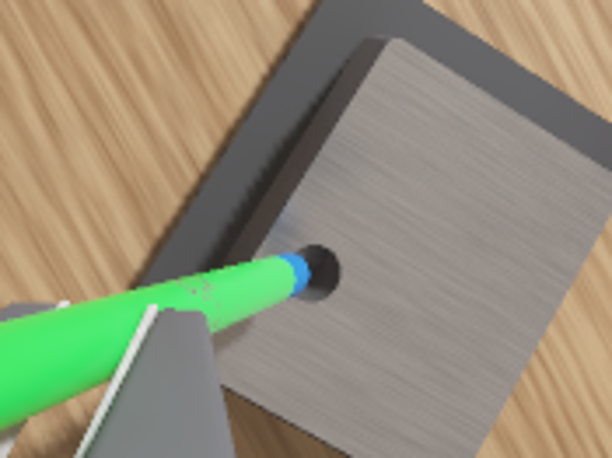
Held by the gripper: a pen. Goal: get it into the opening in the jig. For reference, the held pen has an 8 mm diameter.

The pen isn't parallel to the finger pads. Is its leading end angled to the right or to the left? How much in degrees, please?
4.2 degrees right
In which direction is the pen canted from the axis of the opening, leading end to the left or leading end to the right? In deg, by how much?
12.2 degrees right
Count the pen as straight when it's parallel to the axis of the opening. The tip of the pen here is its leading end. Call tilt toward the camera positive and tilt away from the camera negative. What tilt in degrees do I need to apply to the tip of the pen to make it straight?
+14.7°
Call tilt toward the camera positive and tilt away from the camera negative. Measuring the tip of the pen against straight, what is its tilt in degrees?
-14.7°
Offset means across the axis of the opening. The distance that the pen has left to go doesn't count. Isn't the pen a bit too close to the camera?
Yes
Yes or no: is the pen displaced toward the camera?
Yes
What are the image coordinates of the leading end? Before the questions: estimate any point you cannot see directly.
(289, 274)
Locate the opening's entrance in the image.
(312, 273)
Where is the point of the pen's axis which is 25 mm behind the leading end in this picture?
(256, 285)
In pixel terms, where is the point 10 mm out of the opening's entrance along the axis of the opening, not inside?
(316, 287)
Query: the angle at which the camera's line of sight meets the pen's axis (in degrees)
12.9
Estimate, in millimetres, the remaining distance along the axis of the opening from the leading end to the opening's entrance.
Can't tell exactly at this size: probably 8 to 30 mm. A closer look would settle it.
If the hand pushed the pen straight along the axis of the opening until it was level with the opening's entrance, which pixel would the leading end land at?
(285, 253)
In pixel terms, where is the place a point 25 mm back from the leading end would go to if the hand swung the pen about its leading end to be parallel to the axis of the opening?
(296, 315)
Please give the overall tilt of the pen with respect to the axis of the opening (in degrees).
19.0
